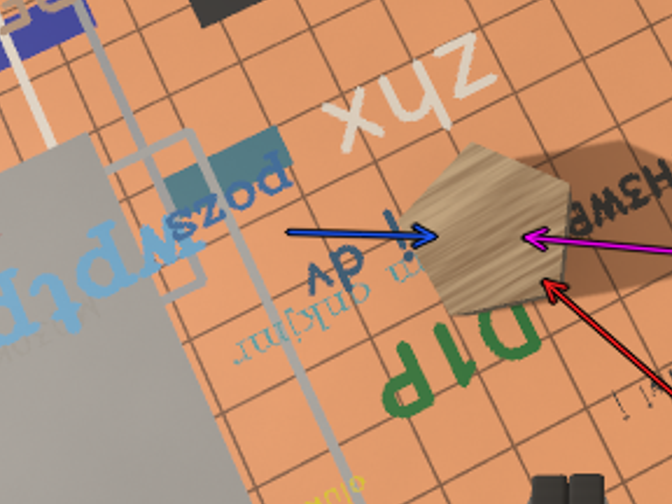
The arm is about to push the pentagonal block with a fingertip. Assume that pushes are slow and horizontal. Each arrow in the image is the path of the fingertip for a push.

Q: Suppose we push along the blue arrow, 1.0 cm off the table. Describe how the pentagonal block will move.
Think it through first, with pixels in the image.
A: The push goes from [288, 232] to [433, 236].
In the image, it goes mostly right.
The center of mass is at [496, 235].
The push's line passes through the center of mass.
Pushing right, through the center of mass, slides it with almost no turn.
Answer: It slides along with almost no turn.
